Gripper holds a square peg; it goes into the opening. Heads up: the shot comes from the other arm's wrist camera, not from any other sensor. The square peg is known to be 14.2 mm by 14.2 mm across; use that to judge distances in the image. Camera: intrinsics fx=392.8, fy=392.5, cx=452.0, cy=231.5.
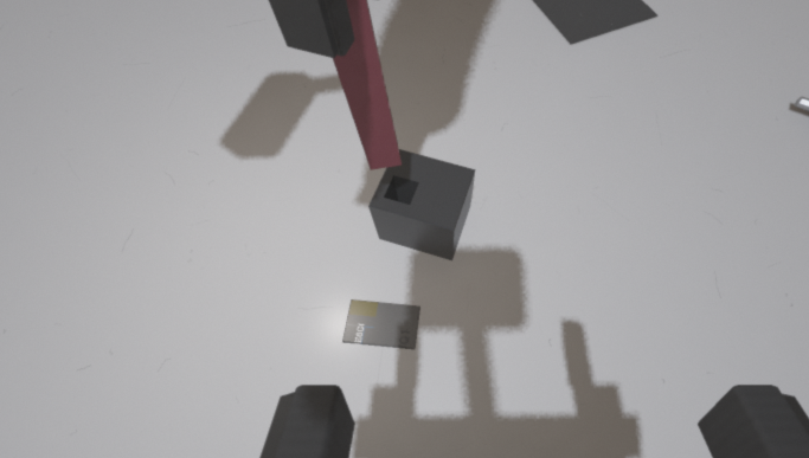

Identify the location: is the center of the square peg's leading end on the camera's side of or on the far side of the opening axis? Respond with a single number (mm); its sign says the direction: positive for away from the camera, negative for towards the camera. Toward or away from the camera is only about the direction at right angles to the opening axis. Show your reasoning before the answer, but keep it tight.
Tip at (384, 155), opening at (401, 189)
Gap along the axis ≈ 28.3 mm
Pushed straight in, it lands at (391, 188)
Its miss has a component of 3.3 px away from the camera
Scale that way ≈ 1.61 px/mm
Offset = 3.3 / 1.61 = 2.0 mm
=> 2.0
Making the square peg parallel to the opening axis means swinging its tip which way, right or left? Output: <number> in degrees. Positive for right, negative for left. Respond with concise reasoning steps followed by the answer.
Tip at (384, 155)
50 mm back along its center line: (359, 66)
If it were straight, that would be at (365, 66)
The difference has a component of 5.5 px left
At about 2.91 px/mm, that's 5.5 / 2.91 = 1.9 mm
Its tail end leans asin(1.9 / 50) = 2° that way, so its tip points right
=> -2
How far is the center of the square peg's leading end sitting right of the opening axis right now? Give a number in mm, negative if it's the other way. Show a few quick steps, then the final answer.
Tip at (384, 155), opening at (401, 189)
Gap along the axis ≈ 28.3 mm
Pushed straight in, it lands at (391, 188)
Its miss has a component of 10.0 px left
Scale that way ≈ 1.92 px/mm
Offset = 10.0 / 1.92 = 5.2 mm
=> -5.2
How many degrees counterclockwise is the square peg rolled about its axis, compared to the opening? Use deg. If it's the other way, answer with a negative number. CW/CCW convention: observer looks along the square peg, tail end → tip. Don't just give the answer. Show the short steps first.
Across its tip, its midline runs from (368, 157) to (399, 152)
Matched to the opening, that would run from (369, 151) to (398, 158)
So it's rolled about 29° counterclockwise
=> 29
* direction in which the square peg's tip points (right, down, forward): [0.01, 0.44, 0.90]
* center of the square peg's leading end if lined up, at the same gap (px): (396, 156)
